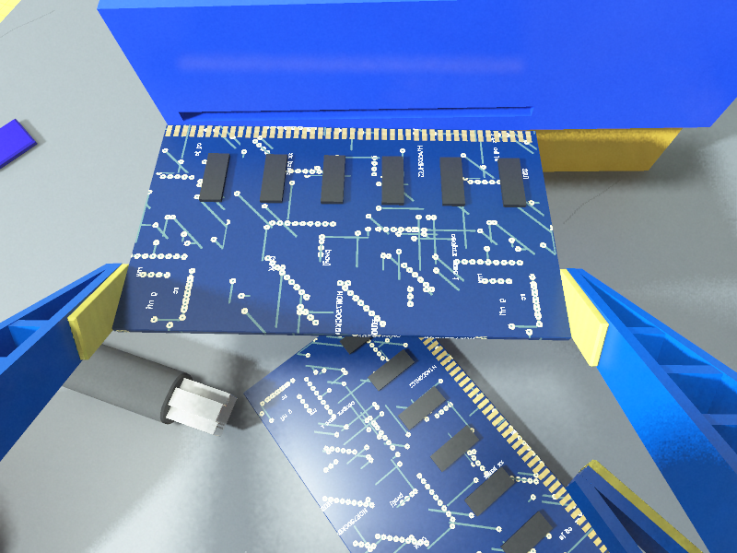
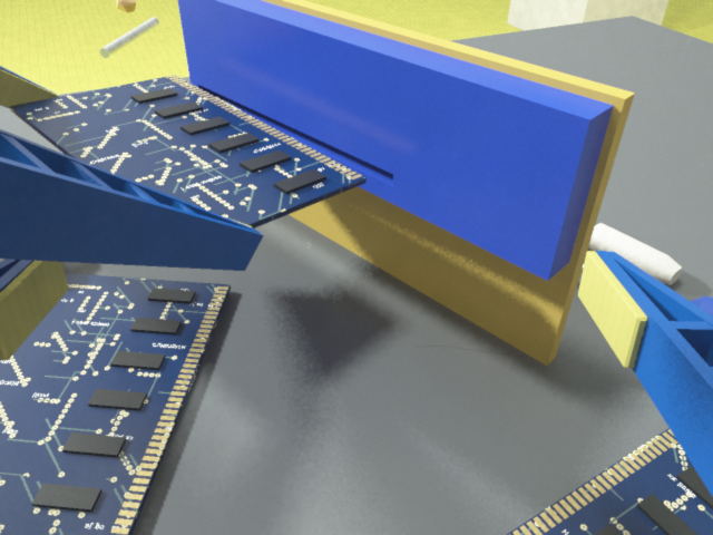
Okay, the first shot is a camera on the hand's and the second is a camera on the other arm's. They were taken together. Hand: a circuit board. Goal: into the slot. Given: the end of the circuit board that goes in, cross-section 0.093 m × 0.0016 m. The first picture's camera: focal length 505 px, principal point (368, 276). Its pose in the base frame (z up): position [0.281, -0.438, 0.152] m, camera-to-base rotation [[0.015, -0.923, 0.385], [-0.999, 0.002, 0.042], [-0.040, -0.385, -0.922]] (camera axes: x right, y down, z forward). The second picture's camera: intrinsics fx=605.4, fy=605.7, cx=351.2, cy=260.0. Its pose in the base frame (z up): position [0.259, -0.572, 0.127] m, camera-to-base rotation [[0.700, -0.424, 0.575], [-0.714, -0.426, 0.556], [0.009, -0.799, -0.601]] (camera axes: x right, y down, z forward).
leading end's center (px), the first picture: (350, 129)
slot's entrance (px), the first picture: (354, 114)
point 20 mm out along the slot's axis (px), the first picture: (352, 176)
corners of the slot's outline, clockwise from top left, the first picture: (179, 112), (532, 106), (529, 116), (184, 121)
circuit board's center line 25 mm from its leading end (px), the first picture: (346, 211)
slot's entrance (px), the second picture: (282, 128)
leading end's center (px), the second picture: (258, 121)
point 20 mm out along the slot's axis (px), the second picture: (232, 148)
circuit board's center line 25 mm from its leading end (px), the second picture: (188, 140)
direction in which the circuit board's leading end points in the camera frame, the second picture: [0.70, -0.36, 0.62]
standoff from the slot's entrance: 9.2 mm
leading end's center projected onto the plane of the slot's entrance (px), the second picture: (281, 113)
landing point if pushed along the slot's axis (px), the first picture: (351, 100)
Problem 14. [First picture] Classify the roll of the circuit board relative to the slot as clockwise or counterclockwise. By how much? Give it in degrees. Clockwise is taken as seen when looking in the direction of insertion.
2° clockwise
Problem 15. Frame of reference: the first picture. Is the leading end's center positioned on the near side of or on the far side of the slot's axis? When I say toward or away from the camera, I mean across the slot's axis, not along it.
near side
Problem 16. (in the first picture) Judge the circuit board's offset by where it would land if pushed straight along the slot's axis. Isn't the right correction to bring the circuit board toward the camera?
No
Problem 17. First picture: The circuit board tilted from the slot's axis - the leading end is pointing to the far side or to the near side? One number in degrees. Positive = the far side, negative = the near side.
5
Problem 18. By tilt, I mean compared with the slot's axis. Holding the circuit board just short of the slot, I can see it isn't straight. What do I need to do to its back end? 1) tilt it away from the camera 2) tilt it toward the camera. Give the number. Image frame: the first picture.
1
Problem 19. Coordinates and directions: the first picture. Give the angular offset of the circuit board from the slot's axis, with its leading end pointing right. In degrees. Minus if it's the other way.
0
